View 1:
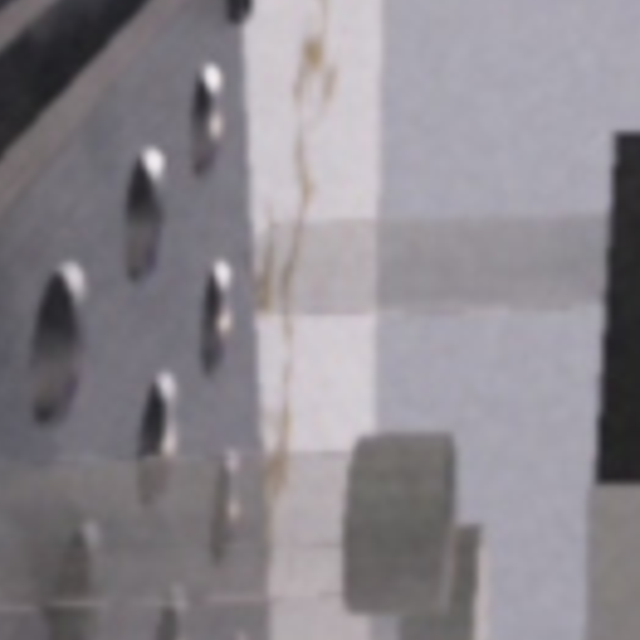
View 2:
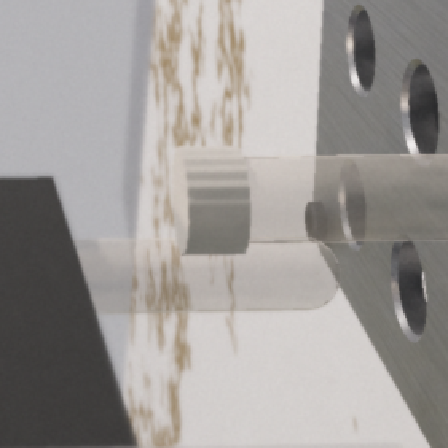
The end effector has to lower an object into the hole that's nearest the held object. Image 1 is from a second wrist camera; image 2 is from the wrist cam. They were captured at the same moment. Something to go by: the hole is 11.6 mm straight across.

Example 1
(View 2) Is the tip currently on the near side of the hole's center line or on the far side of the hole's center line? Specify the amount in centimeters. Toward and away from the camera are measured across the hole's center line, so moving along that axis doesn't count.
near side, 0.47 cm
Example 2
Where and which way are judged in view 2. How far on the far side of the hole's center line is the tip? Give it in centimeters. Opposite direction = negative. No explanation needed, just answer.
-0.47
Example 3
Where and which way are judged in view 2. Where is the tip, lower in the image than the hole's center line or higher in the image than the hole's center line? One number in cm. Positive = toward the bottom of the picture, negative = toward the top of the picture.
-0.19
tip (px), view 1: (243, 268)
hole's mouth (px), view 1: (144, 216)
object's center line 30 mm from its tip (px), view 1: (566, 261)
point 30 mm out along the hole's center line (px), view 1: (462, 210)
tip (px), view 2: (338, 272)
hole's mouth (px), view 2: (407, 287)
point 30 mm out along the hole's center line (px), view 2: (170, 291)
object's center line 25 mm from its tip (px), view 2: (134, 275)
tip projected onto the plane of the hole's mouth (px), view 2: (418, 271)
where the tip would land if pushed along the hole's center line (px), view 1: (136, 271)
